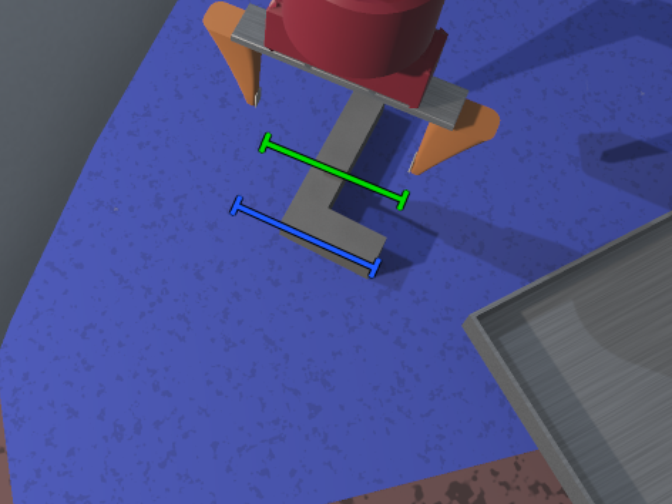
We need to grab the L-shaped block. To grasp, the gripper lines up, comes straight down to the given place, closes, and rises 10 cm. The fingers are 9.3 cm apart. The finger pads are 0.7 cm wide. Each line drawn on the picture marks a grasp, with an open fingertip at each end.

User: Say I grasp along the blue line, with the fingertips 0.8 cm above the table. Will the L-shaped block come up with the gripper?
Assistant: No.
